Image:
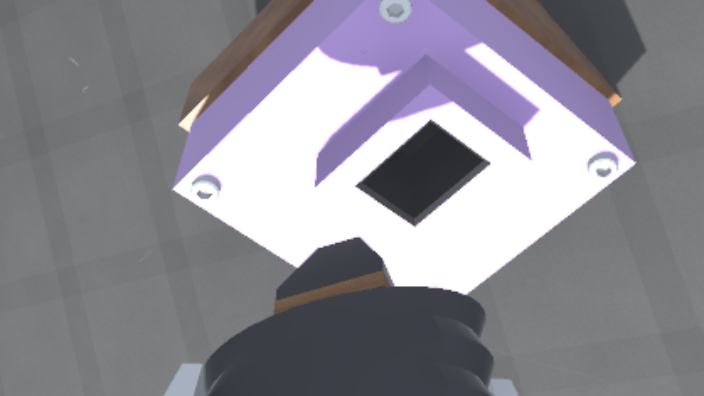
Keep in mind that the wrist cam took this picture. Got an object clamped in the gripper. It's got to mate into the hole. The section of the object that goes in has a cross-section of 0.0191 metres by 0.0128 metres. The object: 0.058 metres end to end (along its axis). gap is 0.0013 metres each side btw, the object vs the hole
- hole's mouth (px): (422, 174)
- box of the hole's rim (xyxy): [361, 124, 484, 222]
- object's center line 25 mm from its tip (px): (341, 372)
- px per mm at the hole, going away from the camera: 3.7
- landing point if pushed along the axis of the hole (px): (346, 160)
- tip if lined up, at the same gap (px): (430, 268)
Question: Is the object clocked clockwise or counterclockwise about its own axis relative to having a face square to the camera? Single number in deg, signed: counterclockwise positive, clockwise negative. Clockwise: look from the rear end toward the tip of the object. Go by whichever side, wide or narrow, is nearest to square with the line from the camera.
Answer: +21
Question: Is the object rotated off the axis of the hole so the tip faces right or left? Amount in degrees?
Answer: left, 1°
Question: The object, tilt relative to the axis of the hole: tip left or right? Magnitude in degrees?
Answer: left, 1°
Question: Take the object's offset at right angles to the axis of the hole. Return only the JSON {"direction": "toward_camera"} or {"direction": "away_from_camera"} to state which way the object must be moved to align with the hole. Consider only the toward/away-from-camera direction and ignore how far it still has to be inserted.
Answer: {"direction": "away_from_camera"}
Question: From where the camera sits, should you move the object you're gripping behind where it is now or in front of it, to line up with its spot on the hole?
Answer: Behind
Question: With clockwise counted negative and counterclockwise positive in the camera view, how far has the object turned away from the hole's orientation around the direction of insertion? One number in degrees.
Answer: -29°
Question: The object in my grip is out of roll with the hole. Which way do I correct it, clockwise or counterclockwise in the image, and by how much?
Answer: Counterclockwise, by 29°.
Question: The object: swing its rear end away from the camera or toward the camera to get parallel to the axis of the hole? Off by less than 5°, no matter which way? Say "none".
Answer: none
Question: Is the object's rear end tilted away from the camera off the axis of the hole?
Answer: no
